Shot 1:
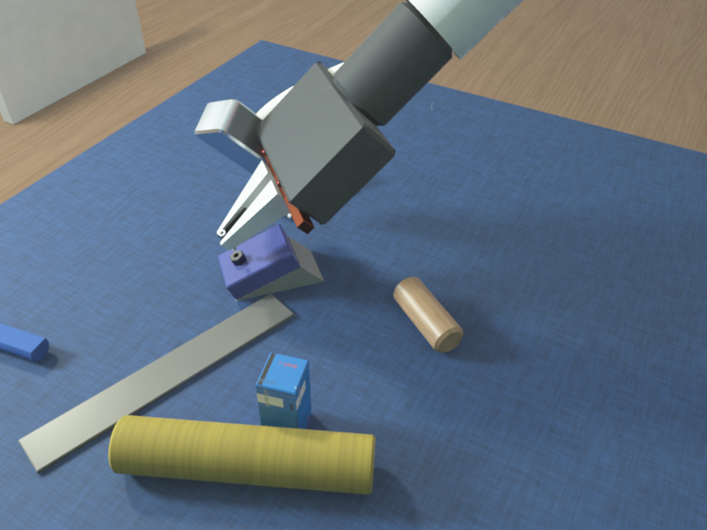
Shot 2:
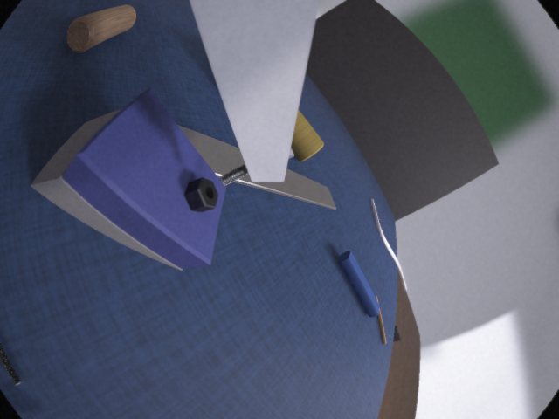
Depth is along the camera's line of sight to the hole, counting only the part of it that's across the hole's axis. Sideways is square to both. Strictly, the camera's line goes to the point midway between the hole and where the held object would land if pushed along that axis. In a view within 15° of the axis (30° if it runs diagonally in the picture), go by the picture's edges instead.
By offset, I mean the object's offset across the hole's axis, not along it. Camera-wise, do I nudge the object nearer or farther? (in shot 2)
farther
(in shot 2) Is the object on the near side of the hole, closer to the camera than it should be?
Yes
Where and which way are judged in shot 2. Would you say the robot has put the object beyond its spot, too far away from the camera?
No
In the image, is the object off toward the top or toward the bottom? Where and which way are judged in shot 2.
Top
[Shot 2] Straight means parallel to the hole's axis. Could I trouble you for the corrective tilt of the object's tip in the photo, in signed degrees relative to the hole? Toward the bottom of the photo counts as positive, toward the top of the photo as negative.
-8°
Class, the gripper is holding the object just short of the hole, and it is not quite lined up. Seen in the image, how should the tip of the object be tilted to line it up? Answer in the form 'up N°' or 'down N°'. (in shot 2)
up 8°
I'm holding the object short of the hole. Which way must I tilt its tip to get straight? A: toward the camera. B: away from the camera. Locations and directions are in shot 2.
B
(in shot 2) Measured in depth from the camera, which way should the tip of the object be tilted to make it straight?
Away from the camera
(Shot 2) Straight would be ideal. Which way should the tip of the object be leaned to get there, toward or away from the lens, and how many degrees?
Away from the lens, 10°
